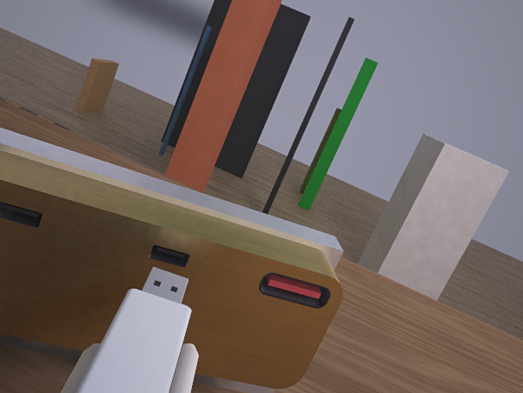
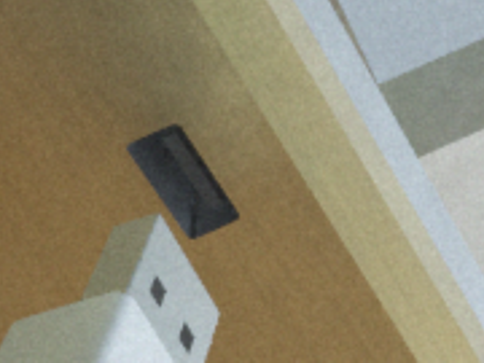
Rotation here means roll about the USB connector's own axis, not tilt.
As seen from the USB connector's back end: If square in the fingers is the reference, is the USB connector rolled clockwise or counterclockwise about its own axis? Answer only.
clockwise
